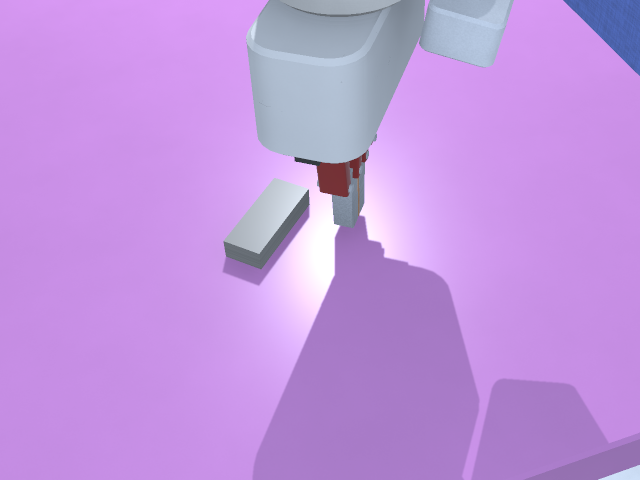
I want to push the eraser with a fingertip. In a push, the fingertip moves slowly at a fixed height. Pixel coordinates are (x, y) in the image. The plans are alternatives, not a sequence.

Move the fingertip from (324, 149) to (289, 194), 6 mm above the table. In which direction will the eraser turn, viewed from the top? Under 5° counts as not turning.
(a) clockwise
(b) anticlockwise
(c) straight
c

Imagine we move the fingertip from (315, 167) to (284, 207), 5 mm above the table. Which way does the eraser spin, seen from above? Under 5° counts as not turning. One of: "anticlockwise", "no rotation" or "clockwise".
no rotation

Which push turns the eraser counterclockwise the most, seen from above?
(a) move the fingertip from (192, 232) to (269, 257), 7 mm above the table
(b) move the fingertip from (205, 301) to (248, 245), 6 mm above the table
(a)

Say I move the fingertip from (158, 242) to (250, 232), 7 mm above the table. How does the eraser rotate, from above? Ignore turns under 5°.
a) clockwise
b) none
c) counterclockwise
c

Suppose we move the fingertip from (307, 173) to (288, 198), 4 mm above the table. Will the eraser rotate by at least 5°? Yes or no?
No

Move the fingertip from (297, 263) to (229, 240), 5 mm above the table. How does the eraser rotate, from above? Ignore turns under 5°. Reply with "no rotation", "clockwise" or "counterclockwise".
clockwise

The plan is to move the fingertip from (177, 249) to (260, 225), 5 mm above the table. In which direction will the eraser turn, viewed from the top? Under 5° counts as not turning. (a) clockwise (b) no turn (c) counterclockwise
c

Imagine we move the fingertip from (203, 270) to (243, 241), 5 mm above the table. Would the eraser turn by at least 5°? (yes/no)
no

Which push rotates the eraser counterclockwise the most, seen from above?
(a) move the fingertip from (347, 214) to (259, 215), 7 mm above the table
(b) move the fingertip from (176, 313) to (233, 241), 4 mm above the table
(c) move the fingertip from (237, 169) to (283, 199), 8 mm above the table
(a)

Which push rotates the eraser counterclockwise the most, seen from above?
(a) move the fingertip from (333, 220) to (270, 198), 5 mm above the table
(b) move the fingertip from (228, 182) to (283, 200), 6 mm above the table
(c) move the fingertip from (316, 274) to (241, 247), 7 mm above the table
(a)
